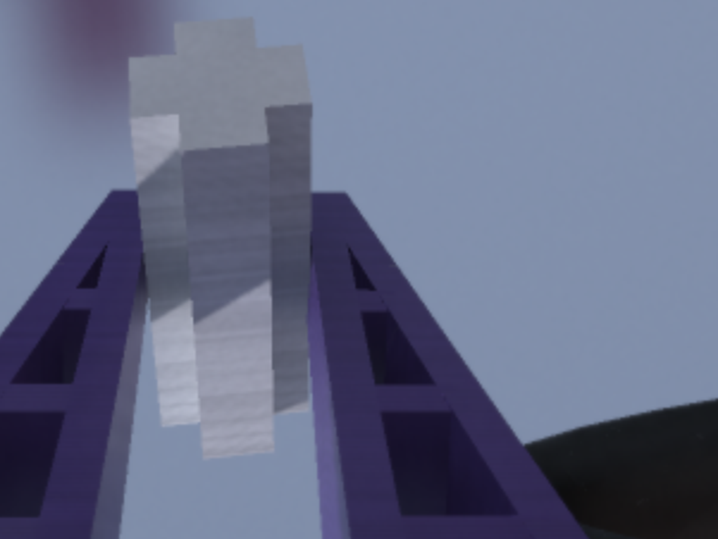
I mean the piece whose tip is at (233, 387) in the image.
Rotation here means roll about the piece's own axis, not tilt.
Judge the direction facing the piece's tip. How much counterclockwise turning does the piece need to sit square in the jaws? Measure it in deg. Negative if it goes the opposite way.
+5
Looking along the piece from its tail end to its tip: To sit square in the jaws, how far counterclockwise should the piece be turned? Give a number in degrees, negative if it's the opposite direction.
-5
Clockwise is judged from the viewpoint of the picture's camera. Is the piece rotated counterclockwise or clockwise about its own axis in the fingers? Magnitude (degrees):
counterclockwise, 5°
